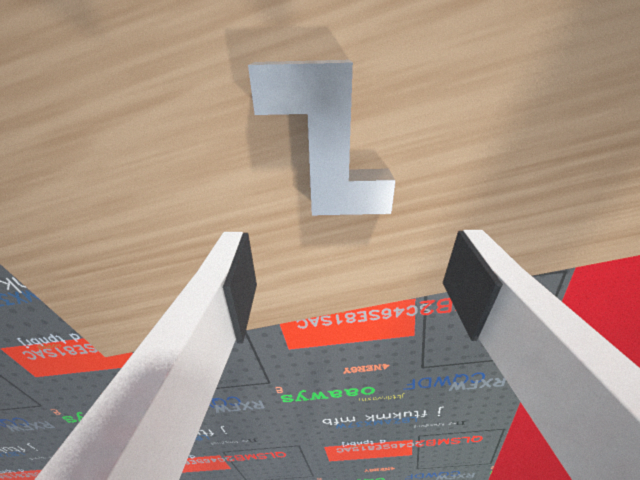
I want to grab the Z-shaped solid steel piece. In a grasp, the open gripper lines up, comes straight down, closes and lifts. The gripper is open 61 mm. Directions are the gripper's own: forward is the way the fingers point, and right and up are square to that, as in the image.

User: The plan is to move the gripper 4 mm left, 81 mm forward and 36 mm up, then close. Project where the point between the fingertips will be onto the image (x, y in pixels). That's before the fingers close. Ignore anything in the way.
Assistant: [331, 90]

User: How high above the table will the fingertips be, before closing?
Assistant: 7 mm

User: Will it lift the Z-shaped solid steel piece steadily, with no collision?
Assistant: No

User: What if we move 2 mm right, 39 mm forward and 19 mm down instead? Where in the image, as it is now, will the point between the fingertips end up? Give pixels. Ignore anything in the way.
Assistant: [346, 237]

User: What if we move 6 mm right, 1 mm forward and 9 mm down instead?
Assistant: [366, 277]

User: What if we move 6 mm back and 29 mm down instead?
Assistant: [348, 333]
